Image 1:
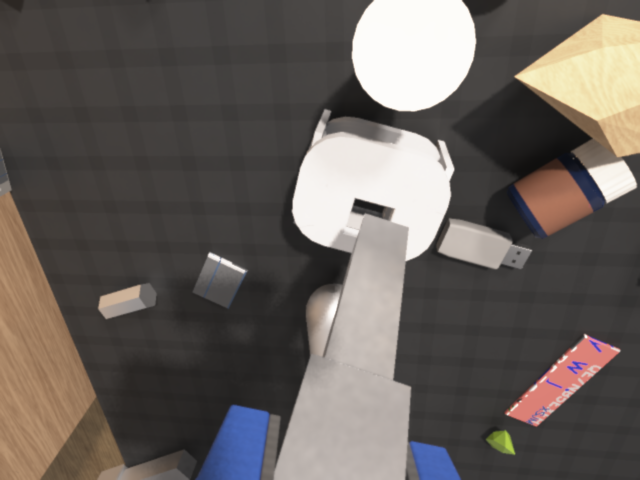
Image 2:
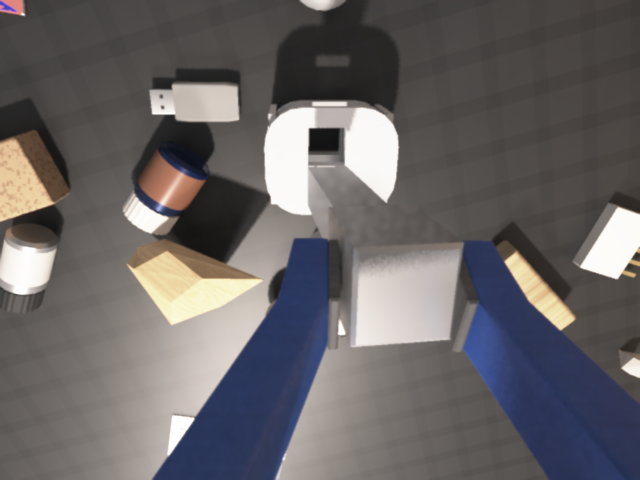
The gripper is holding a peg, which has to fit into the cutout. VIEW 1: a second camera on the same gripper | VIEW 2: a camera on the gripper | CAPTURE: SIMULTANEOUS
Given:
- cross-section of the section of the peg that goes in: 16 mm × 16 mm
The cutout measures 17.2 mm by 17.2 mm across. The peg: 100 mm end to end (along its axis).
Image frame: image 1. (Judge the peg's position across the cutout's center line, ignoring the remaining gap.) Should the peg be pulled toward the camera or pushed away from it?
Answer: pushed
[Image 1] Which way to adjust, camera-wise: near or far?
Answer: Far.
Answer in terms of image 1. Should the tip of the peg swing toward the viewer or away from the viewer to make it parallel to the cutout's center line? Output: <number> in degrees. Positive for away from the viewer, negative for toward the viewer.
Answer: 2
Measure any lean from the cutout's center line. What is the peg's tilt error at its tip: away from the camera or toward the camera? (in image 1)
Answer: The tip is off by 2° toward the camera.
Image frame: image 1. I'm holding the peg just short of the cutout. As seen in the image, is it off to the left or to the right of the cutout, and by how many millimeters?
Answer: To the right, 5 mm
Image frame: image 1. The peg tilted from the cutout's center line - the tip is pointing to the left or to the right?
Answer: Right
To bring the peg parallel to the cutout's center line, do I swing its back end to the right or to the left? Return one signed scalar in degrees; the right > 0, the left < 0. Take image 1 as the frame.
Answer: 6
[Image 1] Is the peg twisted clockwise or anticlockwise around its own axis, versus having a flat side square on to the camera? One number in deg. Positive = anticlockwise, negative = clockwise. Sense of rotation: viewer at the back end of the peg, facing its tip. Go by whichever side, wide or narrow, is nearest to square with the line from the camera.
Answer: -8
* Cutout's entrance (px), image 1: [368, 221]
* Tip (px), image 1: [380, 238]
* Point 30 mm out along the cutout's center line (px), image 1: [366, 259]
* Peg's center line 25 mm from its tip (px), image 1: [371, 280]
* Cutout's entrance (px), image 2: [326, 146]
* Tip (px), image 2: [326, 185]
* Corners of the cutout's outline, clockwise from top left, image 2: [308, 127], [346, 127], [344, 165], [308, 165]
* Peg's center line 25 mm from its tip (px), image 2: [338, 201]
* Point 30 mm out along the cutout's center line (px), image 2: [332, 162]
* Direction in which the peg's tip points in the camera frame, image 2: [-0.14, -0.34, 0.93]
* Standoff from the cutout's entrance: 29 mm
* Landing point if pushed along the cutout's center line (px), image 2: [322, 167]
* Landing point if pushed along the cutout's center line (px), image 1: [380, 202]
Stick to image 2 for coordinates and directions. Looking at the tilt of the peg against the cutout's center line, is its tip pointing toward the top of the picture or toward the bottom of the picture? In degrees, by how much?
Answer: 4° down
